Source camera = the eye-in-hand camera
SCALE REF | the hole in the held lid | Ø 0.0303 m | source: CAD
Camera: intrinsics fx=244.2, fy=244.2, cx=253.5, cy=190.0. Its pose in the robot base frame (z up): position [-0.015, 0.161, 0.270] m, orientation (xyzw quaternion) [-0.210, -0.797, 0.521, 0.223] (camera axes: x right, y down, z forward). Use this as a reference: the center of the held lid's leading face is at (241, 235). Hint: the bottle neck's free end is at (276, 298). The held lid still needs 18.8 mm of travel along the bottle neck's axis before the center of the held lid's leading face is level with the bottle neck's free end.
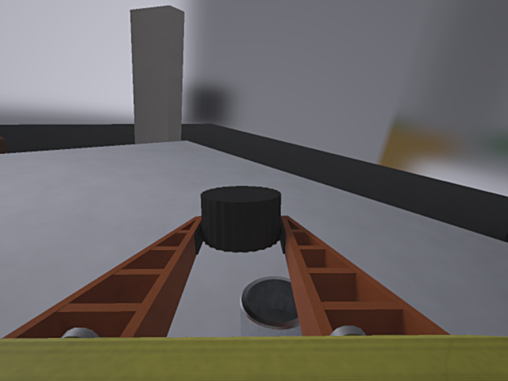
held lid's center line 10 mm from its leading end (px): (241, 214)
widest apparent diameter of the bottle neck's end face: 72 px
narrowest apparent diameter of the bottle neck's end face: 50 px
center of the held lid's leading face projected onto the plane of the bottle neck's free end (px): (242, 272)
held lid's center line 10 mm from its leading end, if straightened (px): (241, 214)
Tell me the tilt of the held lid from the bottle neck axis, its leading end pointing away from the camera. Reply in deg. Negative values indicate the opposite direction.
-5
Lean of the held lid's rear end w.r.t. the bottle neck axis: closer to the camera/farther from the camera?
farther
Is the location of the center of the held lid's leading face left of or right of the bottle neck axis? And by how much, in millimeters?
15 mm left
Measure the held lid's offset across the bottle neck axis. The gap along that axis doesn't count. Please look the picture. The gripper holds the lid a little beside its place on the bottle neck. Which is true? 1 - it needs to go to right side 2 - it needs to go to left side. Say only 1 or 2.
1
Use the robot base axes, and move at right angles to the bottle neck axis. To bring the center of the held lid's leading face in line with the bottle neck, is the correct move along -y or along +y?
+y
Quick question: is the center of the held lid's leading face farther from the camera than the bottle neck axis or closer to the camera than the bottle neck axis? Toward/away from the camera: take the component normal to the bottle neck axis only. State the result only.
farther
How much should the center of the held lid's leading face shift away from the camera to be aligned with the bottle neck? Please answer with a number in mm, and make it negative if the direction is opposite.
-17
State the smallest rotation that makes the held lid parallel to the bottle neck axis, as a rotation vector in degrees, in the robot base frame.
[-4, 3, 1]
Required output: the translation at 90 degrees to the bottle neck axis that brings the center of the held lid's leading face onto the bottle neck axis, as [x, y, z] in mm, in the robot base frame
[-2.0, 21.9, 3.4]
